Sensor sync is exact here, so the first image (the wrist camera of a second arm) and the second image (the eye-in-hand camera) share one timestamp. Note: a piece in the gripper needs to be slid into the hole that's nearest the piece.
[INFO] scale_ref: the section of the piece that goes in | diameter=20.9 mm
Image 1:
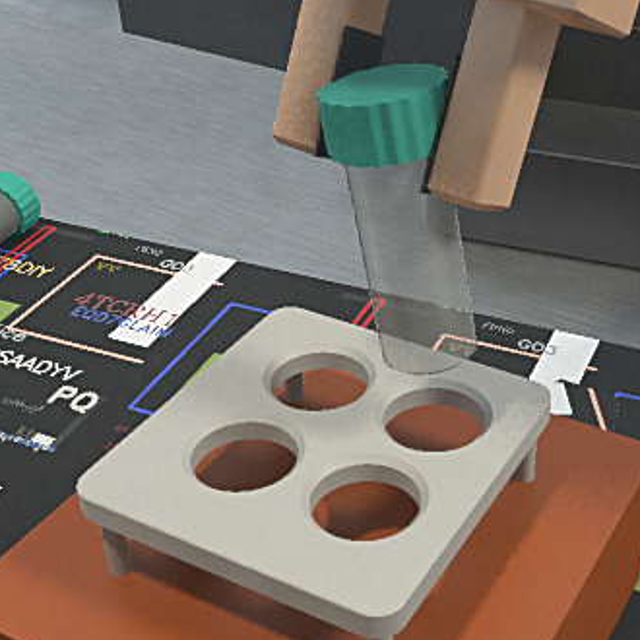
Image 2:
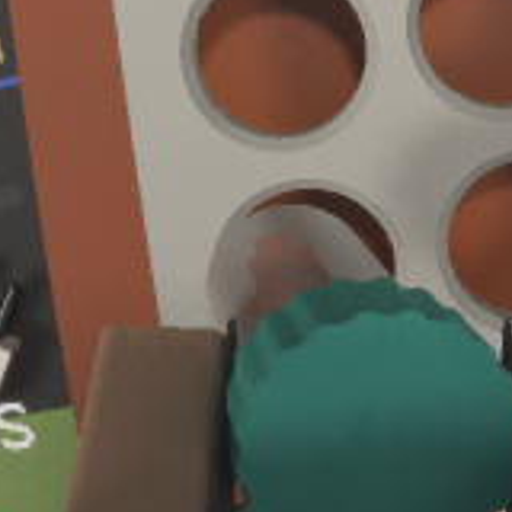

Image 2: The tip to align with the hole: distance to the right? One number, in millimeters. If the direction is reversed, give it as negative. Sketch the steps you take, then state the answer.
Tip at x=288, y=282, hole at x=310, y=274
Gap along the axis ≈ 20.8 mm
Pushed straight in, it lands at x=296, y=245
Its miss has a component of 13.3 px to the left
Scale that way ≈ 7.17 px/mm
Offset = 13.3 / 7.17 = 1.9 mm
Answer: 1.9
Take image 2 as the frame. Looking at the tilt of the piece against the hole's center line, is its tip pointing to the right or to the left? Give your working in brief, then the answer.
Tip at x=288, y=282
50 mm back along its center line: x=362, y=412
If it were straight, that would be at x=260, y=413
The difference has a component of 101.8 px to the right
At about 10.72 px/mm, that's 101.8 / 10.72 = 9.5 mm
Its rear end leans asin(9.5 / 50) = 11° that way, so its tip points to the left
Answer: left
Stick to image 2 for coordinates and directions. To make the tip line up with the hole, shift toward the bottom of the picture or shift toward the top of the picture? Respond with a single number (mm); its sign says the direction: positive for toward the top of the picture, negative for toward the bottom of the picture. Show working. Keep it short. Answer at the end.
Tip at x=288, y=282, hole at x=310, y=274
Gap along the axis ≈ 20.8 mm
Pushed straight in, it lands at x=296, y=245
Its miss has a component of 28.2 px toward the top of the picture
Scale that way ≈ 6.86 px/mm
Offset = 28.2 / 6.86 = 4.1 mm
Answer: -4.1
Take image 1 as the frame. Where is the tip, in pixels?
x=430, y=352
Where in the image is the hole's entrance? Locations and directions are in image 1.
x=433, y=413
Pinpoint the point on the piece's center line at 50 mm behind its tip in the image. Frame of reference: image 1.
x=391, y=135
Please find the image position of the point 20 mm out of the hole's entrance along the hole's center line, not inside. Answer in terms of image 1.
x=434, y=344
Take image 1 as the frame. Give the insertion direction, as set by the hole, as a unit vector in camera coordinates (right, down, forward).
[-0.01, 0.80, 0.60]
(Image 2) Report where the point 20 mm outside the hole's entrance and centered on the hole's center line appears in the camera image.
x=303, y=312
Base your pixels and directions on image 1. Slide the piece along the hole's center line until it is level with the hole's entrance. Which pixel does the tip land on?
x=430, y=425
